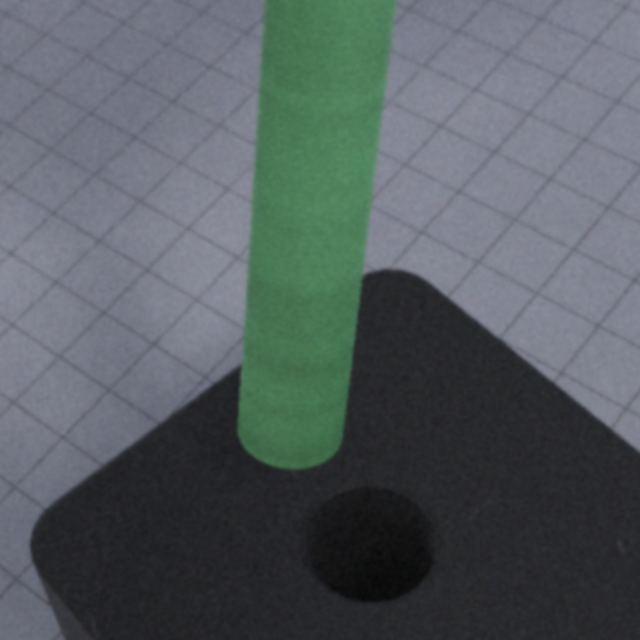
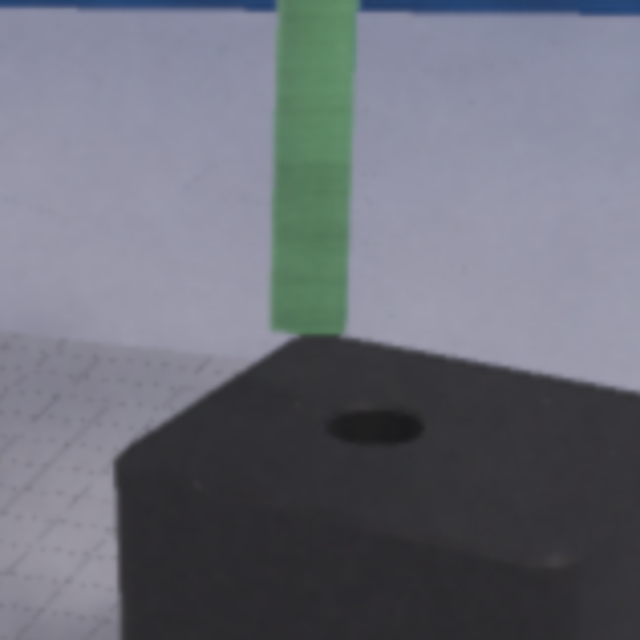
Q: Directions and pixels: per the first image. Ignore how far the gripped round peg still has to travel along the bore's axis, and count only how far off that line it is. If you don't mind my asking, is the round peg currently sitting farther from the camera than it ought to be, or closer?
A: farther
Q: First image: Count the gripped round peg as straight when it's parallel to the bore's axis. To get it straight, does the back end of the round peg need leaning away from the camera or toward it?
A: Toward the camera
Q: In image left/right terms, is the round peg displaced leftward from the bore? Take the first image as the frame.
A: Yes
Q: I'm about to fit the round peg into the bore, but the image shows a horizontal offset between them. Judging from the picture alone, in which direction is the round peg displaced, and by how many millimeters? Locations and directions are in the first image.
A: Left, 6 mm.
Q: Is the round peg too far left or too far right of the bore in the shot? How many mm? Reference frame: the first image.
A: Left, 6 mm
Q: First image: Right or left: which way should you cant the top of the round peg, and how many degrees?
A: Left, 7 degrees
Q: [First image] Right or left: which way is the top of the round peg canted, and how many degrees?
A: Right, 7 degrees
